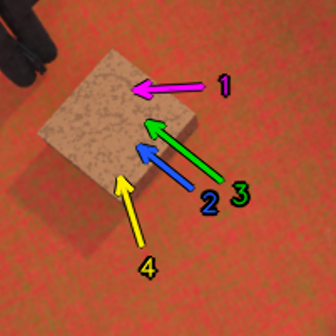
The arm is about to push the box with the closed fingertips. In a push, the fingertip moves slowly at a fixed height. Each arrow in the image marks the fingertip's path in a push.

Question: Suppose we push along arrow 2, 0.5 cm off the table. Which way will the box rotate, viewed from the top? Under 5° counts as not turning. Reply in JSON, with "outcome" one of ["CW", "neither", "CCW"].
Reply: {"outcome": "neither"}
